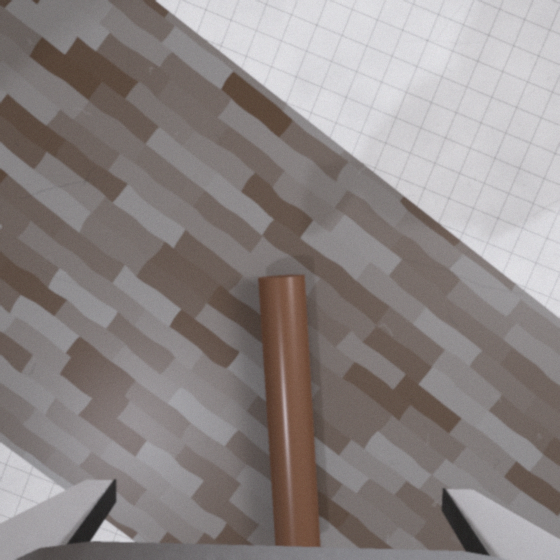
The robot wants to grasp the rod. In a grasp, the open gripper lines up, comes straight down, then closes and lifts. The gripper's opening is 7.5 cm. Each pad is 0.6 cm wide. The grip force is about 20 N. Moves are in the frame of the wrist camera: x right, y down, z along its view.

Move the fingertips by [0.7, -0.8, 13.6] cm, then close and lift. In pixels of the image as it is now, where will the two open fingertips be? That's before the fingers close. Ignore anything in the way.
[219, 359] and [367, 363]

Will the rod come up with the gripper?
Yes.
